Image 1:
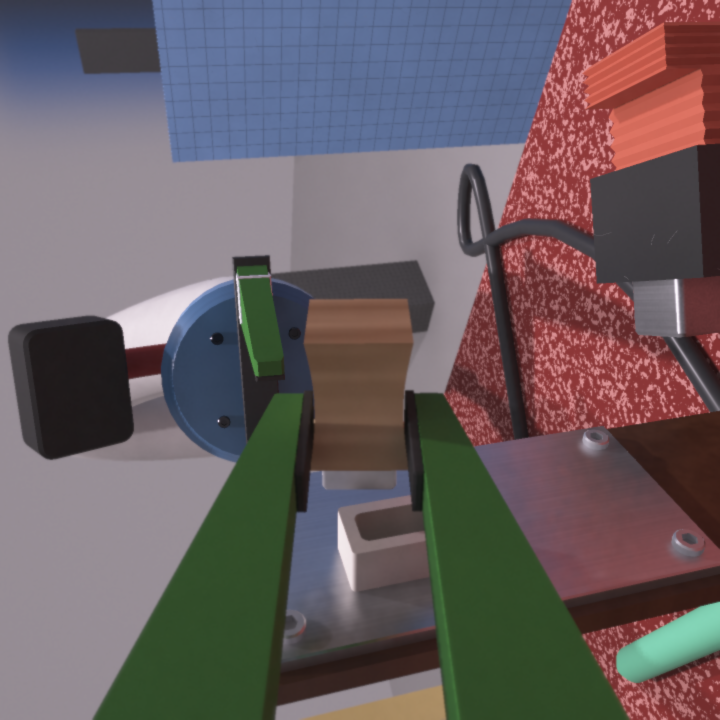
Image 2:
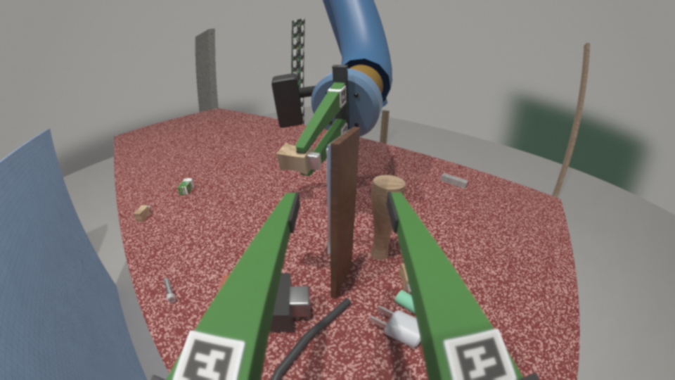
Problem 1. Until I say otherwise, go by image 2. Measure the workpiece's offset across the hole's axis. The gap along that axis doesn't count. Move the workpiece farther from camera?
Yes
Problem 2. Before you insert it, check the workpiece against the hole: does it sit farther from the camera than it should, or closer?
Closer
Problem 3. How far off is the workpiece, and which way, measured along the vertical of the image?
3 mm toward the top
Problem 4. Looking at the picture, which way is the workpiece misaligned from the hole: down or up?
Up
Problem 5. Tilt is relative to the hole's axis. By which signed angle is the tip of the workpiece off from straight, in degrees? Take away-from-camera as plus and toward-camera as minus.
+2°
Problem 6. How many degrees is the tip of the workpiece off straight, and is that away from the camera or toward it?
2°, away from the camera
